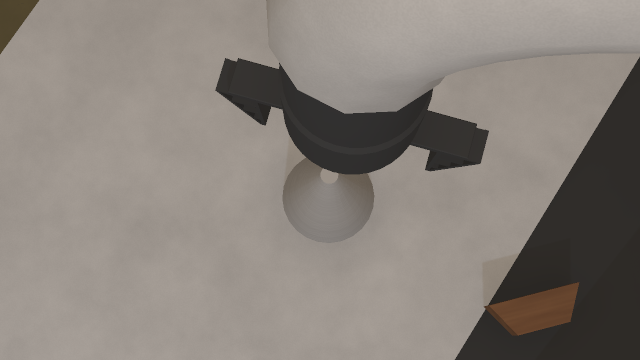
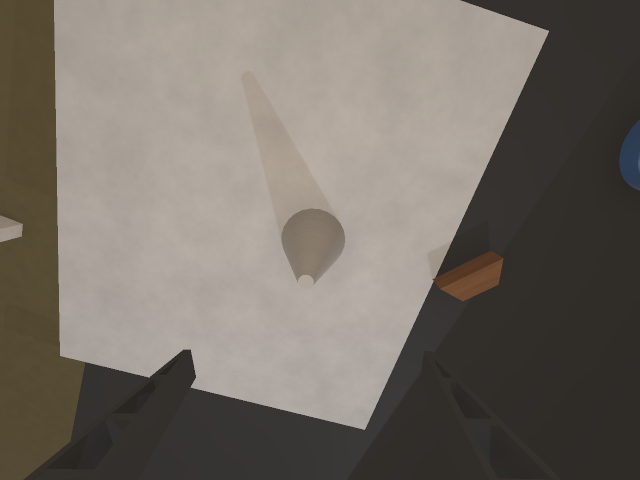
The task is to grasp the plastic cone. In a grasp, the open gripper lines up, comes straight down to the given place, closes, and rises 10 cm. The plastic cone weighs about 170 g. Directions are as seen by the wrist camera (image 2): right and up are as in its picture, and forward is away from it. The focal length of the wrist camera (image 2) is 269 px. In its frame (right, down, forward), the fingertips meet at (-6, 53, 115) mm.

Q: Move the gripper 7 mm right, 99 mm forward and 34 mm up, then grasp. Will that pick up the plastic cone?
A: No

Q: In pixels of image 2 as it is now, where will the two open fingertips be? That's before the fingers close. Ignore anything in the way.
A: (260, 264) and (383, 264)

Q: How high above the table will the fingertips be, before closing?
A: 101 mm
